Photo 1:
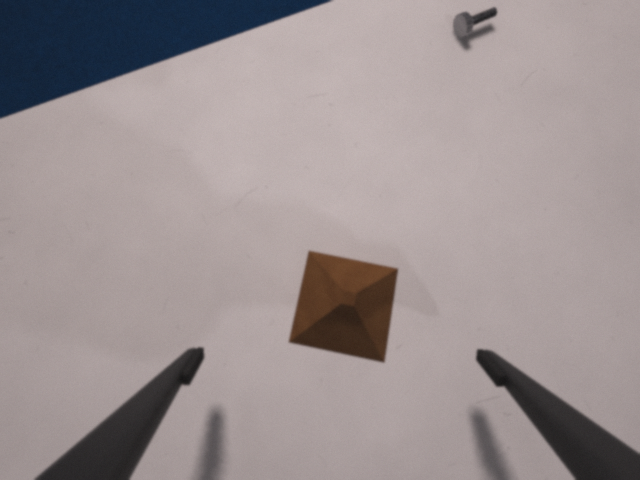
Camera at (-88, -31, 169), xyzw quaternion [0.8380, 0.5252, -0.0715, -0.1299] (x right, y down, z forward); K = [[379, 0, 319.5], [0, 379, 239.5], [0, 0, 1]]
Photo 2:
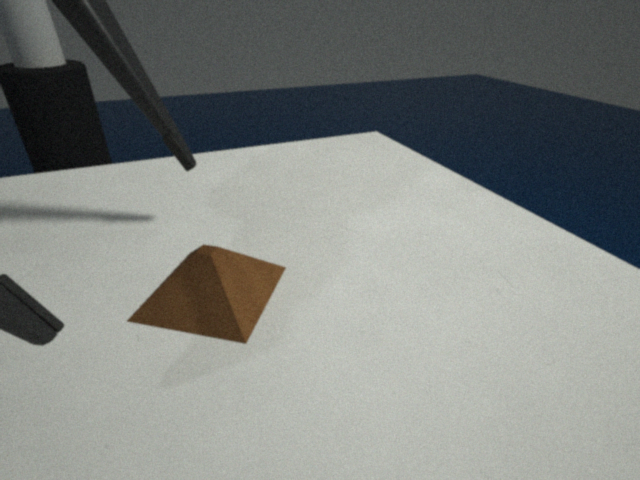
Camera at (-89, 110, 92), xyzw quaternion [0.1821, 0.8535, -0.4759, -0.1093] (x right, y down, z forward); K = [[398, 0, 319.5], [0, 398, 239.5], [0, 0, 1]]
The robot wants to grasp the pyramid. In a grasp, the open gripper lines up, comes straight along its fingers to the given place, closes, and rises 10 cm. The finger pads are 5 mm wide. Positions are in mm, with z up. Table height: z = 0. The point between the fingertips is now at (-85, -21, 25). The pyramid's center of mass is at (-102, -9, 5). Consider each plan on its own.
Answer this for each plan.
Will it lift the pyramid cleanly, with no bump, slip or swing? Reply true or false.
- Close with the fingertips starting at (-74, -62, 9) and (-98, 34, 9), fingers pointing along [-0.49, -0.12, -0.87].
false
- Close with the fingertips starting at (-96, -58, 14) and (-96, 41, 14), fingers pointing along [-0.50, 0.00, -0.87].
false
